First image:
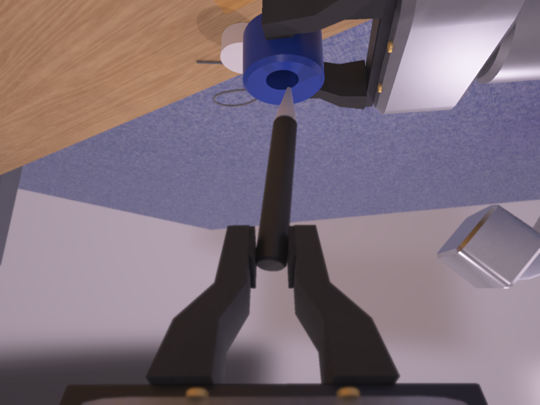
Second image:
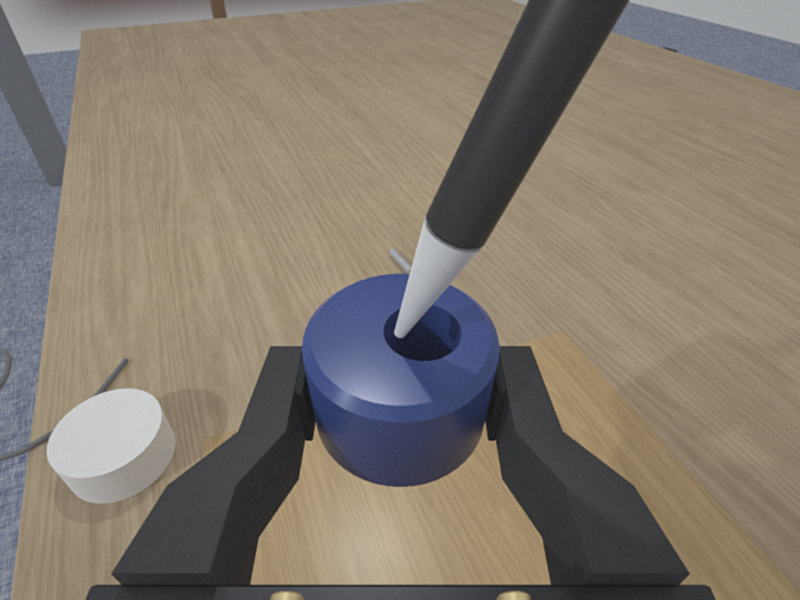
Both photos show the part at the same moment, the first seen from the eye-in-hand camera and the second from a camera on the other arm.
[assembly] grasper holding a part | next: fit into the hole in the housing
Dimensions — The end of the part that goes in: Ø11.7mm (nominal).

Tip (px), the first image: (288, 88)
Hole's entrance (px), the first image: (282, 80)
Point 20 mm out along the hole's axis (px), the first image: (283, 114)
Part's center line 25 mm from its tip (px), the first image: (285, 120)
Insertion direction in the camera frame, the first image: [-0.01, -0.97, 0.25]
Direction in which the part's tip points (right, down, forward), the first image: [0.10, -0.82, 0.57]
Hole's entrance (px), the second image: (422, 331)
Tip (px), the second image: (399, 333)
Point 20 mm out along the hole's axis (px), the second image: (426, 260)
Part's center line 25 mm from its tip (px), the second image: (447, 243)
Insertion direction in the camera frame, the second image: [0.00, 0.73, 0.68]
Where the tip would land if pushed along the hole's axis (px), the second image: (399, 340)
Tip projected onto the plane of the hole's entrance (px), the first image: (288, 85)
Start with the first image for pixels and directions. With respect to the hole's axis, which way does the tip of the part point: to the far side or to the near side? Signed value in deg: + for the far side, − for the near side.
20
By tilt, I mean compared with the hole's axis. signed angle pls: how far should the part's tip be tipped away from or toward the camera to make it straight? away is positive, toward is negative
-20°
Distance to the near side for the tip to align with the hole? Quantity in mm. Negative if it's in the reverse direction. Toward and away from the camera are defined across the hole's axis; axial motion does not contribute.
4.8
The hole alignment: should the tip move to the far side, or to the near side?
Near side
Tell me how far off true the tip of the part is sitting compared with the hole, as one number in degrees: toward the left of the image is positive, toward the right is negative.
-5°
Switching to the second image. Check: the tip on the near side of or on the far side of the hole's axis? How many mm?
3.0 mm to the near side
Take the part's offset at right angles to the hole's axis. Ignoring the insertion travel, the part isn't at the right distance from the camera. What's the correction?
Move it farther from the camera.
